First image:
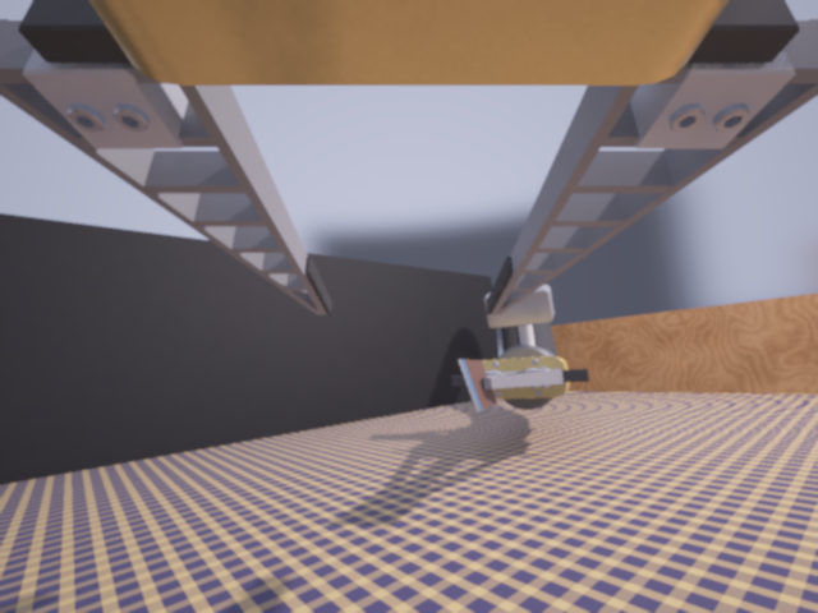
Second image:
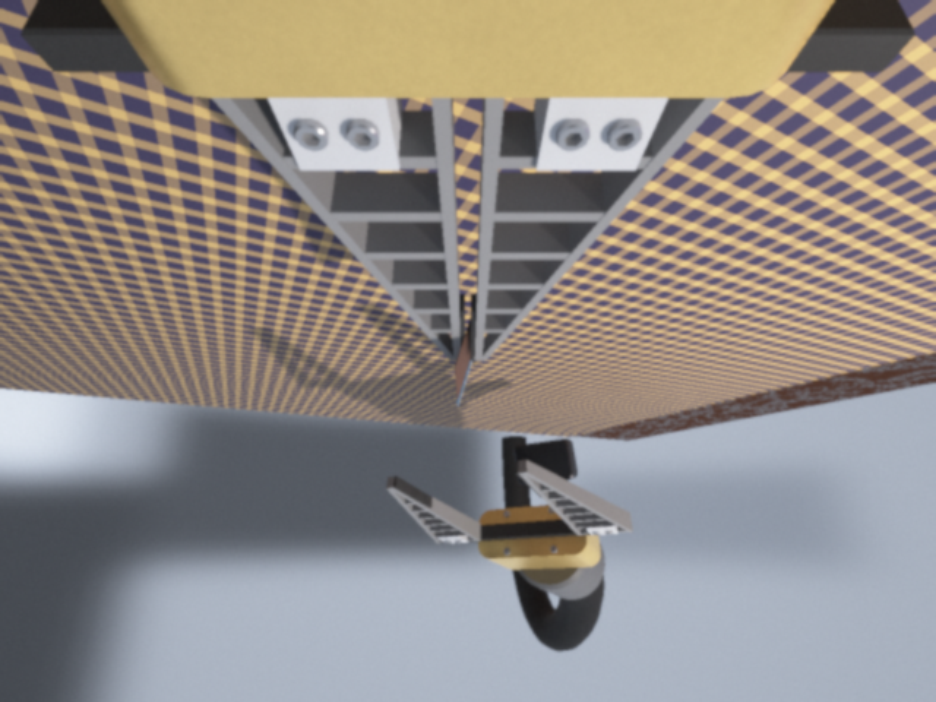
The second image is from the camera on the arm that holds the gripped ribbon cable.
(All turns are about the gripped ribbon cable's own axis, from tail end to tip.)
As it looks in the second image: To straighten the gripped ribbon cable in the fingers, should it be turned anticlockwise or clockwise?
anticlockwise
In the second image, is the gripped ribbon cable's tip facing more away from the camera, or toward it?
away
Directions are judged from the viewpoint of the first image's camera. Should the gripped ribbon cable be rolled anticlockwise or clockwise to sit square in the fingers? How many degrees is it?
16° clockwise
